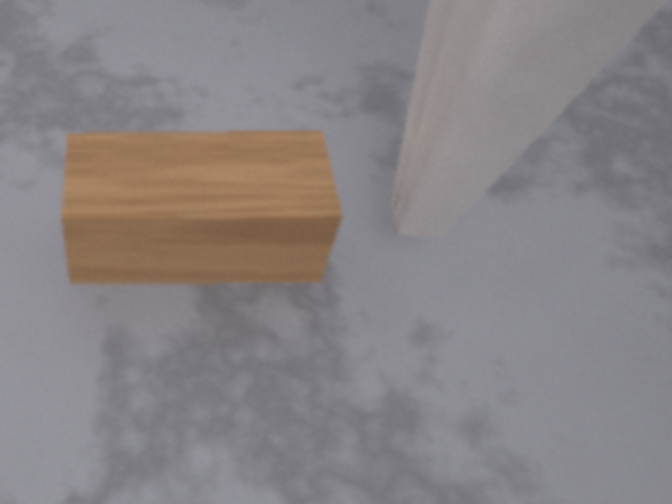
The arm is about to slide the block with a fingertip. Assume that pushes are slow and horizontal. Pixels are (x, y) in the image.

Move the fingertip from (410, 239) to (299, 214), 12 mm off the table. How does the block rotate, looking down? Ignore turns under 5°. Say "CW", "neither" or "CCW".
neither
